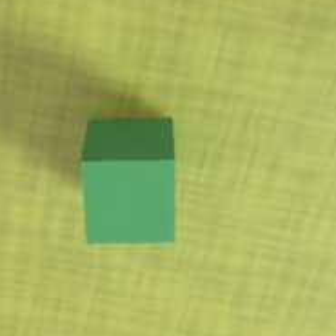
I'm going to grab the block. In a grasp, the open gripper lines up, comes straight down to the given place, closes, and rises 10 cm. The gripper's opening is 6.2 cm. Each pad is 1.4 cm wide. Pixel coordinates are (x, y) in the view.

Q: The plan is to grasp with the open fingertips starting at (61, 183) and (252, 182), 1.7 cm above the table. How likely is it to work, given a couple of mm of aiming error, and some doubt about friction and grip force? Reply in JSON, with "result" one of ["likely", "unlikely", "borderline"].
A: {"result": "likely"}
